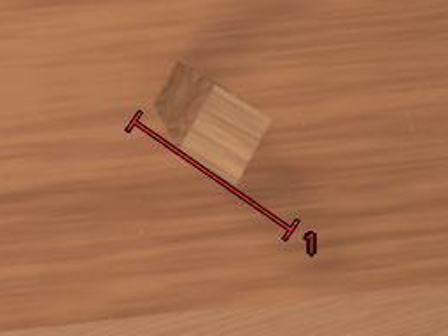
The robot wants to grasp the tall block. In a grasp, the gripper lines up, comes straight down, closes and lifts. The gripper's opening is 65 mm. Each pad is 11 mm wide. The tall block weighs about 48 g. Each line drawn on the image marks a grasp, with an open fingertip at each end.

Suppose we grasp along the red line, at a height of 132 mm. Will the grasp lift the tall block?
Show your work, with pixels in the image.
Open fingertips: (133, 121) and (291, 229)
Way in: clear.
Between the pads: nothing. They close 11 mm short of it.
Answer: No.
